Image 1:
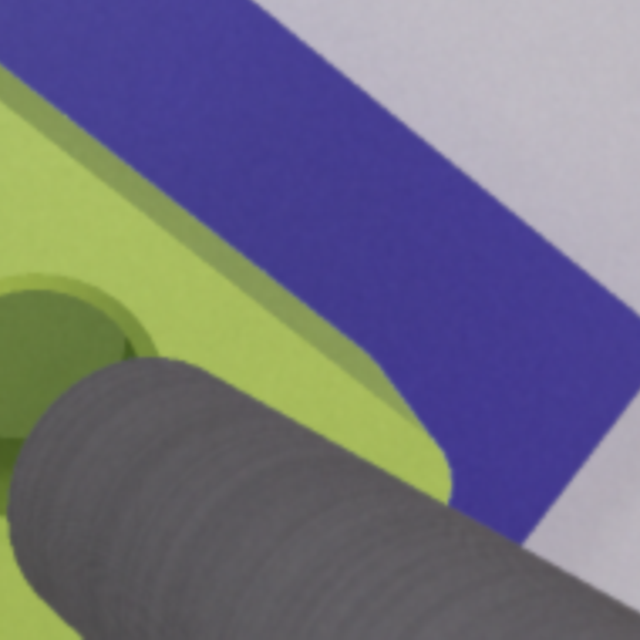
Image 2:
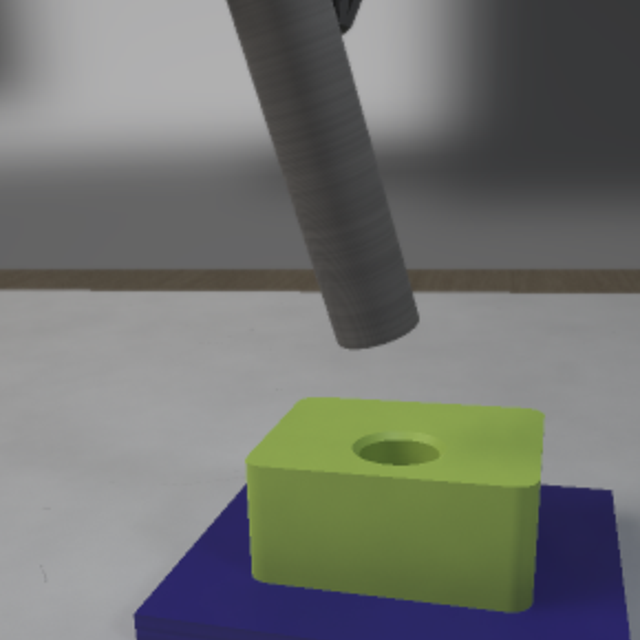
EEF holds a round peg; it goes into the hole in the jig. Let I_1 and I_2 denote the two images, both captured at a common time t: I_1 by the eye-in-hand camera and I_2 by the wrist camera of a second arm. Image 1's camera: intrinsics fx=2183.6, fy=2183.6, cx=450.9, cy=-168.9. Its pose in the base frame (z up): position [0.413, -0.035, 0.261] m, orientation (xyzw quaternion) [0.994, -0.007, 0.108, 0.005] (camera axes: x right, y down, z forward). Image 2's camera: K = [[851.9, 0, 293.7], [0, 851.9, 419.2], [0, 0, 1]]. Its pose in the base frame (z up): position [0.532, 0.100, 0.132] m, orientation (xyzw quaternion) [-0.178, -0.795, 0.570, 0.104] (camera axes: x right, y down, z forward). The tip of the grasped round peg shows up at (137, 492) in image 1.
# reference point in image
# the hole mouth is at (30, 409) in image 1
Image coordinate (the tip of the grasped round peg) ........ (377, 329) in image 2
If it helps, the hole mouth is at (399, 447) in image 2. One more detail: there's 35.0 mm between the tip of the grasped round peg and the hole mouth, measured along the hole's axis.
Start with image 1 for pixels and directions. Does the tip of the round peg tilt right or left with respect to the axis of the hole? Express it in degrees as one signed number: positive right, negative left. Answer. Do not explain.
-17

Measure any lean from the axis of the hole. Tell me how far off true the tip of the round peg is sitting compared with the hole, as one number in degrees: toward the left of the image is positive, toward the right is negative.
17°

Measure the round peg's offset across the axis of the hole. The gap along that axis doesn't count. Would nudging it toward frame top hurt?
Yes

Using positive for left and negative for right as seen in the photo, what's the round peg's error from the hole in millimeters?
-7.7 mm

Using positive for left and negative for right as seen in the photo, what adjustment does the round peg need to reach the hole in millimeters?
+7.7 mm
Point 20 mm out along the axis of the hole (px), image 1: (37, 470)
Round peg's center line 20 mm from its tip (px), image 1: (238, 565)
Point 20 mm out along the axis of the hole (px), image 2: (399, 378)
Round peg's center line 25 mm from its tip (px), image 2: (350, 239)
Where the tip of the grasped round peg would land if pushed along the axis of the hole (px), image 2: (378, 454)
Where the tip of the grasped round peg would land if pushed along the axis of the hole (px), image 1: (110, 383)

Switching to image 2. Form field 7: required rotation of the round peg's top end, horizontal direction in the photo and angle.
Right, 15°

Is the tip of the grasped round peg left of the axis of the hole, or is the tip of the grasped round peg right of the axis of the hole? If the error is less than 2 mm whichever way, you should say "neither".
Left

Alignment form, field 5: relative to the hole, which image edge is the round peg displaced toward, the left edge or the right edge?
Left edge
